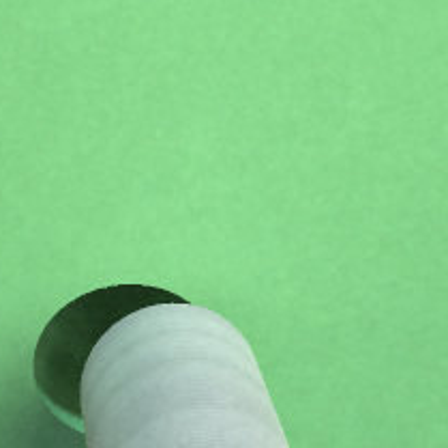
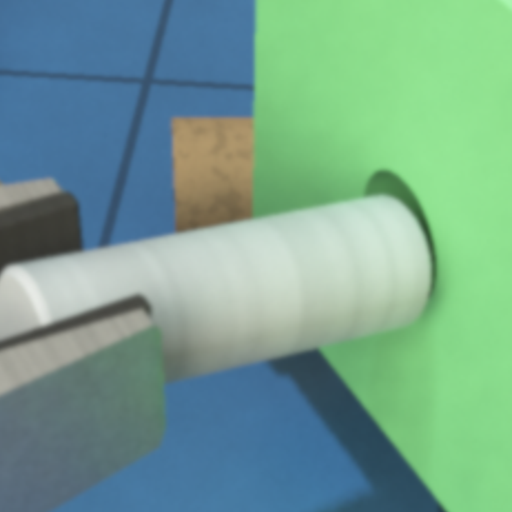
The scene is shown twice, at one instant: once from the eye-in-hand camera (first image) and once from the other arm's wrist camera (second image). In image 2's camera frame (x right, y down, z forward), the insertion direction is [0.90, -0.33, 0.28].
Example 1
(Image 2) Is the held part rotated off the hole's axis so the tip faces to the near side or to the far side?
far side

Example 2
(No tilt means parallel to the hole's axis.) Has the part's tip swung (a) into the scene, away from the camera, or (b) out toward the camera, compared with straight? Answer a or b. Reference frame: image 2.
a

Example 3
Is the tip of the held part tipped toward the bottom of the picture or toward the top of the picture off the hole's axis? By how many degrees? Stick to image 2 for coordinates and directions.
down, 6 degrees

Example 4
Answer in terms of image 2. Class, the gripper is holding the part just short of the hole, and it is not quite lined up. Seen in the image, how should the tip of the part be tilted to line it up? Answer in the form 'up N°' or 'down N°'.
up 6°

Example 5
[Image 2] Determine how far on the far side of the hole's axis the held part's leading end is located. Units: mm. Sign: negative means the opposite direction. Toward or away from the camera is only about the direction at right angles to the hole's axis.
-2.4

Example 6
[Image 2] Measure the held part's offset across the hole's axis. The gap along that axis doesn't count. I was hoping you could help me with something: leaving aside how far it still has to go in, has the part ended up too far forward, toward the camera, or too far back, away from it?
forward
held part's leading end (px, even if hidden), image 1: [168, 384]
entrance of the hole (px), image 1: [126, 363]
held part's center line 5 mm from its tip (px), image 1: [176, 415]
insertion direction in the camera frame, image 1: [-0.05, -0.33, 0.94]
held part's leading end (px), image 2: [393, 261]
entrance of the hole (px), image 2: [398, 237]
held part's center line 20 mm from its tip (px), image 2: [243, 293]
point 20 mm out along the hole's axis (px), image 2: [244, 290]
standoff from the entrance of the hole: 2.7 mm
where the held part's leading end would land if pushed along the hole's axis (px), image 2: [414, 254]
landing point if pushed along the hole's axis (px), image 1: [166, 363]
